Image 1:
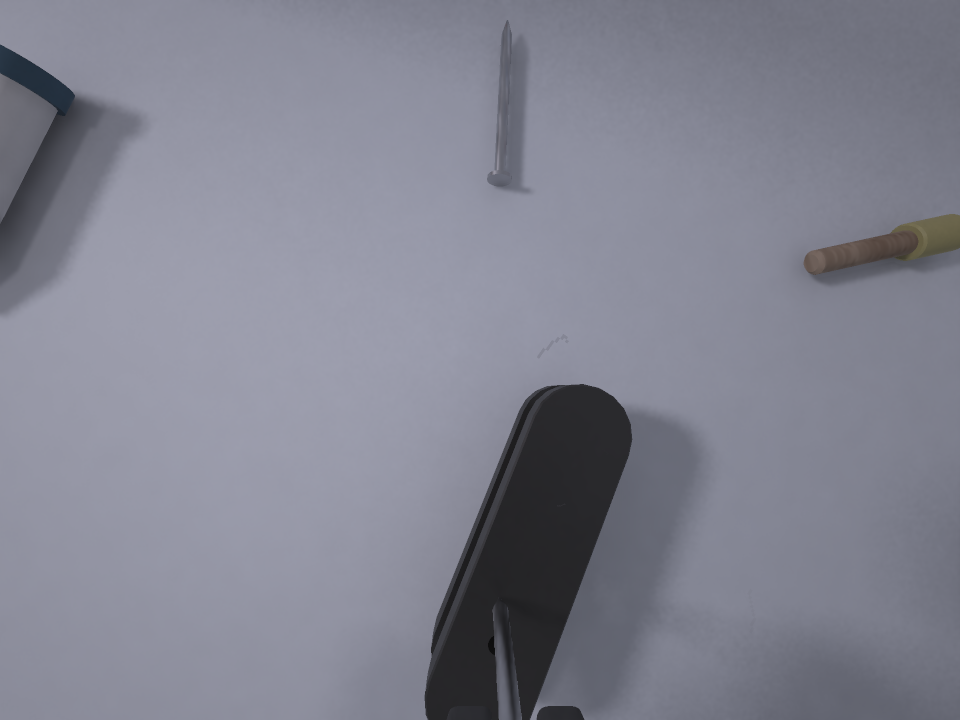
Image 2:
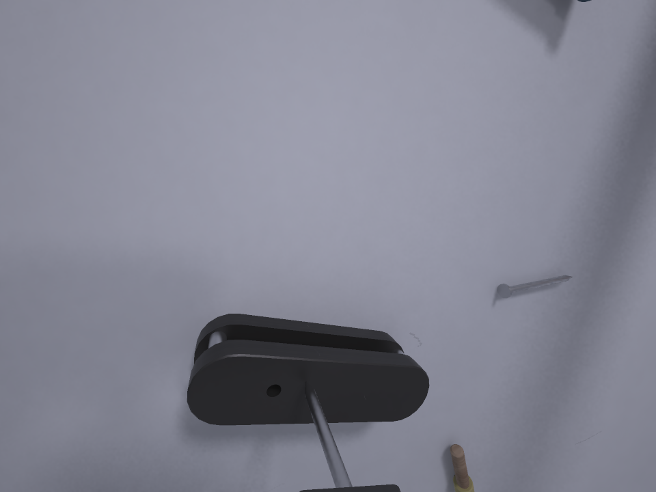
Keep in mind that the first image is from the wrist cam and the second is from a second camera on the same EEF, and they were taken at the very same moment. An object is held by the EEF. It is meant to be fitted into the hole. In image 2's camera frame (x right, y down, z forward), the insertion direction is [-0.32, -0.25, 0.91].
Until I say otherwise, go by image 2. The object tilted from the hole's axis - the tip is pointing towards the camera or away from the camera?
Away

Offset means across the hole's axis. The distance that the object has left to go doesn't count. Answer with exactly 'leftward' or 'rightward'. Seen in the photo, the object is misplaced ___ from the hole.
rightward

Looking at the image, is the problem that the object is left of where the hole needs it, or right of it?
It's right of it.

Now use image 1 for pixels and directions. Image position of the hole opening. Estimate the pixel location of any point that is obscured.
(498, 645)

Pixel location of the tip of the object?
(499, 598)

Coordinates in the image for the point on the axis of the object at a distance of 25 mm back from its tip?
(507, 690)

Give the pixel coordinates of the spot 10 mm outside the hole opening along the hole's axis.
(502, 680)

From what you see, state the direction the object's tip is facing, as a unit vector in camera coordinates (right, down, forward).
[0.00, 0.07, 1.00]

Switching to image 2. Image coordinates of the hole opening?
(273, 390)

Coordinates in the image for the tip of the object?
(305, 382)

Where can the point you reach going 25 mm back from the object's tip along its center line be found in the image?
(335, 463)

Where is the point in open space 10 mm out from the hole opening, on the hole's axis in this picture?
(279, 420)

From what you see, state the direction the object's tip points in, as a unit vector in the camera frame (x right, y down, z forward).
[-0.31, -0.21, 0.93]

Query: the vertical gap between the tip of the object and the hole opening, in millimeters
0.2 mm

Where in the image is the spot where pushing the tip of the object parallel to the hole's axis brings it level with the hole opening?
(305, 381)

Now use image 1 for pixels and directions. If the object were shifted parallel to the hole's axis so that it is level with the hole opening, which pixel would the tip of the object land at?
(499, 598)
